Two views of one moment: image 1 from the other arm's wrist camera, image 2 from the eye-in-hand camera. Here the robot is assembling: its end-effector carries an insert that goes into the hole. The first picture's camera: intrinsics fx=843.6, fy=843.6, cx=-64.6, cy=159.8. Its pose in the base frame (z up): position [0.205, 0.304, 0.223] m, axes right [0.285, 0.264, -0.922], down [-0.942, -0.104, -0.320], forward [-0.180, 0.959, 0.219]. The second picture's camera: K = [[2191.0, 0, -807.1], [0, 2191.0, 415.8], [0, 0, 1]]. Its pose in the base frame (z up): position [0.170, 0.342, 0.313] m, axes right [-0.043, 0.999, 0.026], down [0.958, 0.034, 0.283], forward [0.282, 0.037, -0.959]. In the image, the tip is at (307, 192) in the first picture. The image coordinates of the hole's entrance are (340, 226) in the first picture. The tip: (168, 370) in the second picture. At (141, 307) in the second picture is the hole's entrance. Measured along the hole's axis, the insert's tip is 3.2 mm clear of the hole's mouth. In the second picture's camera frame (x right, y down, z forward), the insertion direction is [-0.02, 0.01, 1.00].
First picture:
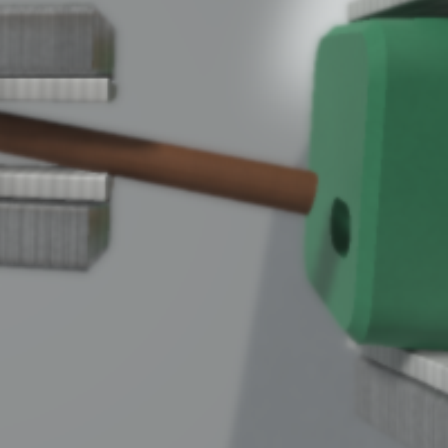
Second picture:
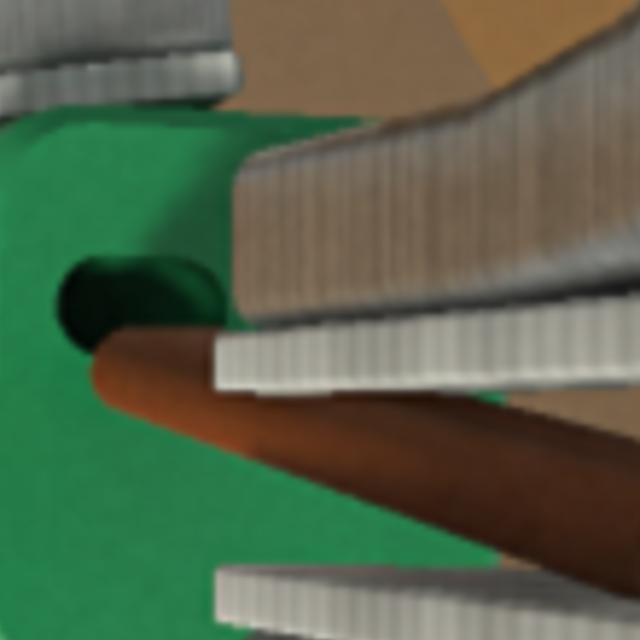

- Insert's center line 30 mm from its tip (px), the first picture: (20, 135)
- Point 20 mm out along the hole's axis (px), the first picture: (137, 217)
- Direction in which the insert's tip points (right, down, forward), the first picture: [0.95, 0.20, -0.22]
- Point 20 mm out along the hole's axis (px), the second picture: (346, 281)
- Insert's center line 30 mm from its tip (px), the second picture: (525, 482)
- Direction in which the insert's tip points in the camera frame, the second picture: [-0.01, -0.16, 0.99]
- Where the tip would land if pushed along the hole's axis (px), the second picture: (140, 371)
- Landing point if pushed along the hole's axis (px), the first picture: (341, 193)

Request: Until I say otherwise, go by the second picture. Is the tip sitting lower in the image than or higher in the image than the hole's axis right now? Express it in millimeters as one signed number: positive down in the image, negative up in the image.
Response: +3.4

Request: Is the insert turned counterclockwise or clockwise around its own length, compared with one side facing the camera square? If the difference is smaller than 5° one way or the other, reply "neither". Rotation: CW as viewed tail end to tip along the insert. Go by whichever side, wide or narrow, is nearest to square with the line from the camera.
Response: Counterclockwise

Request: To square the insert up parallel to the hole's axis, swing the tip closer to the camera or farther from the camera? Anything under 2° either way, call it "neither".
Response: neither

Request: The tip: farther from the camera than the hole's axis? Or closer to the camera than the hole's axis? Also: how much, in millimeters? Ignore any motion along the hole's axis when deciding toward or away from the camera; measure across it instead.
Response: Closer, 0.4 mm

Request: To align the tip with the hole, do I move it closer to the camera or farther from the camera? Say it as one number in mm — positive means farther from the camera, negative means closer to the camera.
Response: +0.4

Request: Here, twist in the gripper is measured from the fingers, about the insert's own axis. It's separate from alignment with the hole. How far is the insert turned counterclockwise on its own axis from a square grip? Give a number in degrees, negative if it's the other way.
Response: 0

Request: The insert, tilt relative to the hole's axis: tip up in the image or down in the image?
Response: Up

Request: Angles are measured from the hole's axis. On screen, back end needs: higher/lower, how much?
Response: Higher, 10°

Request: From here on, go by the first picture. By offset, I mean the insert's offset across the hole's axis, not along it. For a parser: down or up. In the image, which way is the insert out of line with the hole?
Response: up
